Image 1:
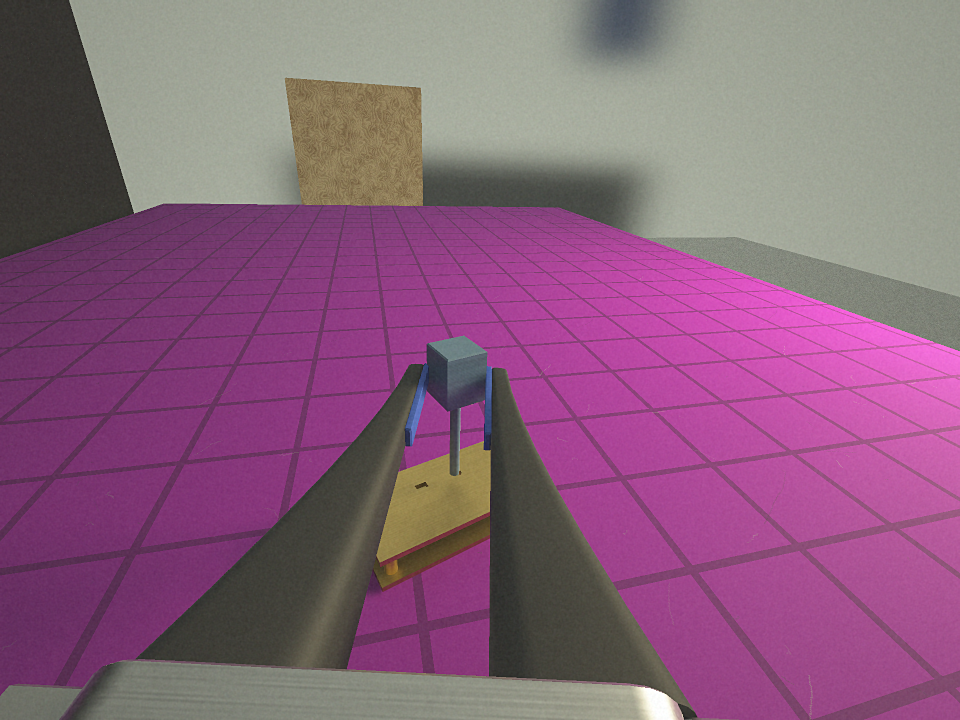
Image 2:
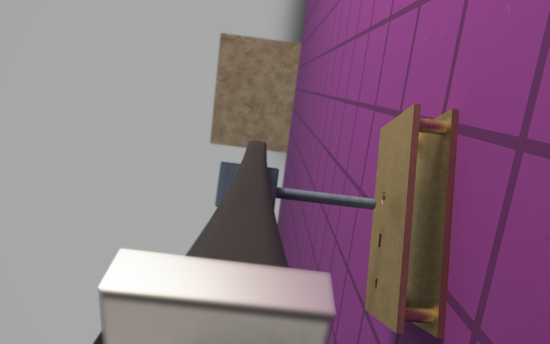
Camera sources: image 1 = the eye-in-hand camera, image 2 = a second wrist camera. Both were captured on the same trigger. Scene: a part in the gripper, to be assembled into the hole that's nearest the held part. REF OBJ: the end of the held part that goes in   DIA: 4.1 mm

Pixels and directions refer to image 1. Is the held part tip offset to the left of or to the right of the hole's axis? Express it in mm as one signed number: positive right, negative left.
-0.7
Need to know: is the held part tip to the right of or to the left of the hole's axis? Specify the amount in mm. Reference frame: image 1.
Left, 0.7 mm
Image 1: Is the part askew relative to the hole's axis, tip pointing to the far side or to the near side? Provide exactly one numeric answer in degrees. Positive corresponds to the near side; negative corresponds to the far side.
0.0
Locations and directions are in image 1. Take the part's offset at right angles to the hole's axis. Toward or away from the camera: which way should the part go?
Away from the camera
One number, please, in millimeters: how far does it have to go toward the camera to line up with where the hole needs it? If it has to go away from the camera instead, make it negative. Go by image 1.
-5.3 mm
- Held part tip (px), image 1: (454, 473)
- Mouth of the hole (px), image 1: (455, 472)
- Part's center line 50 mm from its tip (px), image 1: (456, 367)
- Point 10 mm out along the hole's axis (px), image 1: (456, 454)
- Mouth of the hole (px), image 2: (383, 197)
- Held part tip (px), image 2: (375, 204)
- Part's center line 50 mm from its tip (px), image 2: (241, 188)
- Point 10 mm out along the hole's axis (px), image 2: (357, 194)
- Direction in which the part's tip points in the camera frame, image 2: [0.99, 0.12, 0.03]
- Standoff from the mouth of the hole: 4.2 mm
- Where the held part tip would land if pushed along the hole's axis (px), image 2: (386, 205)
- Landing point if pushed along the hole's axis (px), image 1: (454, 481)
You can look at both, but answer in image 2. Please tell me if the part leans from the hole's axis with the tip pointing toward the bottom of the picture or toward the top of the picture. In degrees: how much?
0.0 degrees
